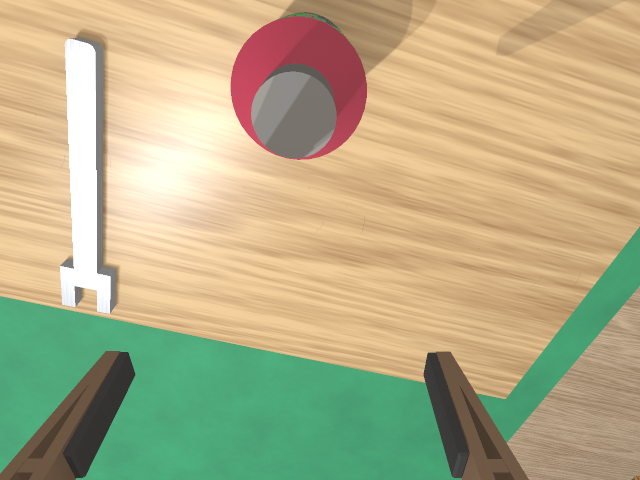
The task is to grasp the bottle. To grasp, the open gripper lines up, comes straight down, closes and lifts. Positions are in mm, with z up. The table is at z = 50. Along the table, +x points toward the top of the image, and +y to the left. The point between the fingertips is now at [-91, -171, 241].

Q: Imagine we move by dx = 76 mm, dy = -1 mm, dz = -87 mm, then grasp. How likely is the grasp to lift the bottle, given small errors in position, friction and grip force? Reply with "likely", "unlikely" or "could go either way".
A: unlikely

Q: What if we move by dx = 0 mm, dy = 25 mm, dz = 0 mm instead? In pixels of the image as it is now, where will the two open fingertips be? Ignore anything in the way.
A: [34, 362] and [327, 363]

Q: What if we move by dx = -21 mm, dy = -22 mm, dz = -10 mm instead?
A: [234, 387] and [480, 387]

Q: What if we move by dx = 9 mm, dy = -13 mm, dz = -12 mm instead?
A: [189, 304] and [465, 305]

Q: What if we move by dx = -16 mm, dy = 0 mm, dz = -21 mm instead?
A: [171, 348] and [403, 348]

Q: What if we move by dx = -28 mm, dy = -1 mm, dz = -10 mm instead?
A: [169, 402] and [408, 402]

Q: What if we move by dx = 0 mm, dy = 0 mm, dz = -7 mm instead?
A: [142, 344] and [419, 344]

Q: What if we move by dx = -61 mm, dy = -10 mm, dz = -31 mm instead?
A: [224, 412] and [412, 412]
